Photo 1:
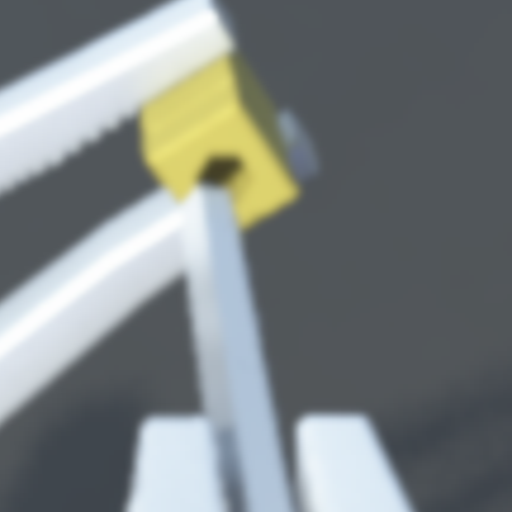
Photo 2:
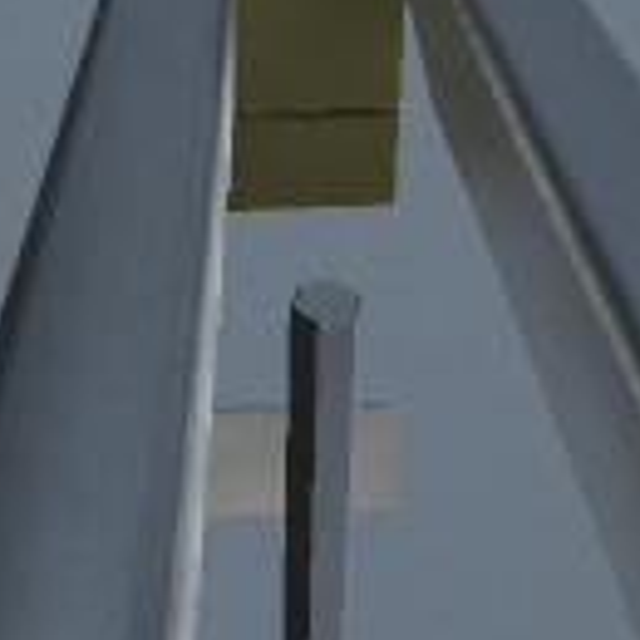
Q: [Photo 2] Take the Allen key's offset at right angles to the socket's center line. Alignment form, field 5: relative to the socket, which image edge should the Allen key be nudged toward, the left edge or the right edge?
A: Left edge
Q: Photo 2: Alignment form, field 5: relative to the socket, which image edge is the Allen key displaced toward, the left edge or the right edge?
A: Right edge
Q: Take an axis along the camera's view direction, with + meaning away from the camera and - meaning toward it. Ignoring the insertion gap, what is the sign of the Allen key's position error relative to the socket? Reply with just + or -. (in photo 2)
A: -
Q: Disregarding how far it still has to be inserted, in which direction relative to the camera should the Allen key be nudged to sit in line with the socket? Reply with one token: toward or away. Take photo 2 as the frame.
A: away
